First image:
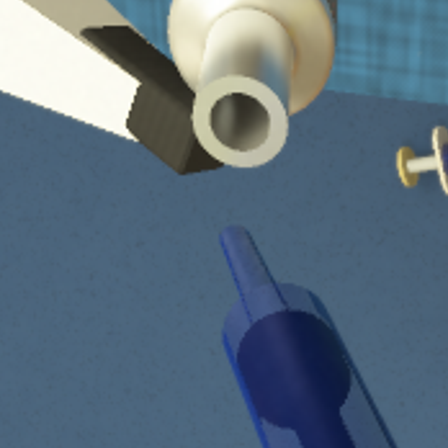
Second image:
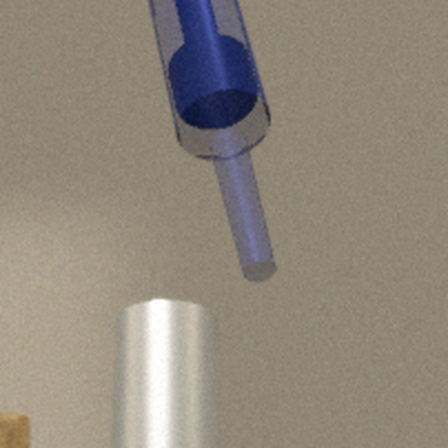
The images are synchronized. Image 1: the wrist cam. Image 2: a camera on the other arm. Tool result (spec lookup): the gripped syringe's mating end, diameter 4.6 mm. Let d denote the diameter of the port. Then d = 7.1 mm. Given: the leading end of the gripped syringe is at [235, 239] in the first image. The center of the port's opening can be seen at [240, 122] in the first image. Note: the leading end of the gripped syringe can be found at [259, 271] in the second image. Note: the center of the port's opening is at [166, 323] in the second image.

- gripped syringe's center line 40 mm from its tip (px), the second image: [201, 37]
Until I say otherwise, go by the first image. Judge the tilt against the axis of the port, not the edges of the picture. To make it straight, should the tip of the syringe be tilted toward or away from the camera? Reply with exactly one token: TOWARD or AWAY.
TOWARD
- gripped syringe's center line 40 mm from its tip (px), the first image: [314, 415]
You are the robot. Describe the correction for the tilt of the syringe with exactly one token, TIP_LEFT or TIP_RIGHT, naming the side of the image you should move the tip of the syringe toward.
TIP_RIGHT
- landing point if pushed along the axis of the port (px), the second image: [262, 337]
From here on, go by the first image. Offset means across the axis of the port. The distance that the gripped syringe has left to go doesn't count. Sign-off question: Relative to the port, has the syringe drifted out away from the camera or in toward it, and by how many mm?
Out away from the camera, 10.8 mm
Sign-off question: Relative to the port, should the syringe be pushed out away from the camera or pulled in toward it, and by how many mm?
In toward the camera, 10.8 mm
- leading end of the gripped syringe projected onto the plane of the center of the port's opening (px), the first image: [239, 208]
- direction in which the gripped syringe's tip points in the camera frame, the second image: [0.14, 0.78, -0.60]
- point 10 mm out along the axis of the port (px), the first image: [234, 160]
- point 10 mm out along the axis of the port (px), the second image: [166, 238]
